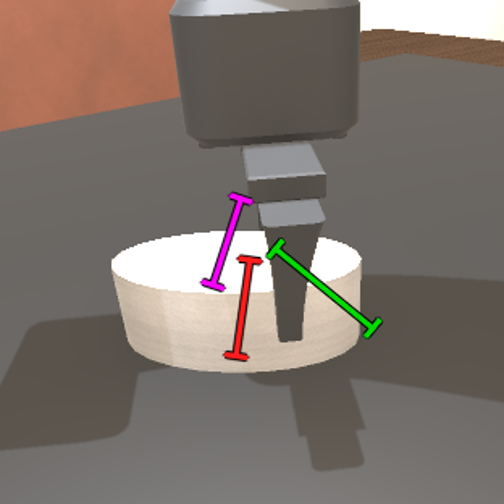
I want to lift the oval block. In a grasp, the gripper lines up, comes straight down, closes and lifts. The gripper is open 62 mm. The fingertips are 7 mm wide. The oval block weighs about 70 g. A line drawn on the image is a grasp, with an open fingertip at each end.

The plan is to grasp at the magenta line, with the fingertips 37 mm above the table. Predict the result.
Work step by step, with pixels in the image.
Open fingertips: (212, 285) and (241, 198)
Way in: clear.
Between the pads: nothing. They close 7 mm short of it.
Answer: The fingers miss it, and close on air.
